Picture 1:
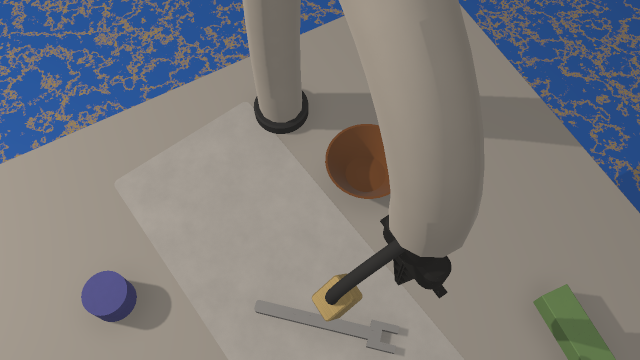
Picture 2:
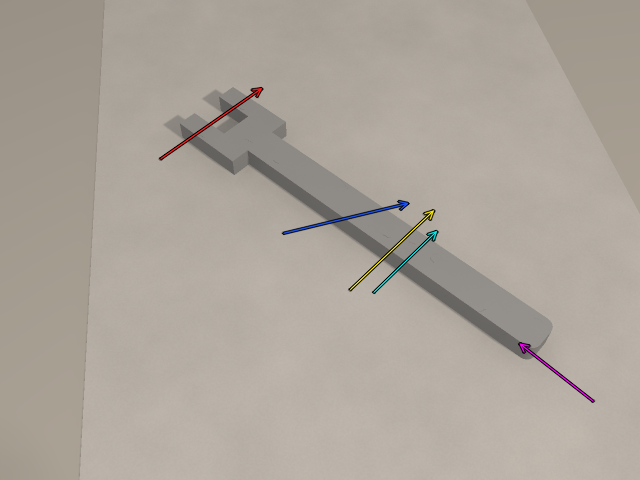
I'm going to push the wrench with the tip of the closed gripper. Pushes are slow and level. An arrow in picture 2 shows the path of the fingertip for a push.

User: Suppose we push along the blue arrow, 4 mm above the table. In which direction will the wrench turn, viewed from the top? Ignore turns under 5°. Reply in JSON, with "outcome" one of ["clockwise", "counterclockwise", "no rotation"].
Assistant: {"outcome": "counterclockwise"}
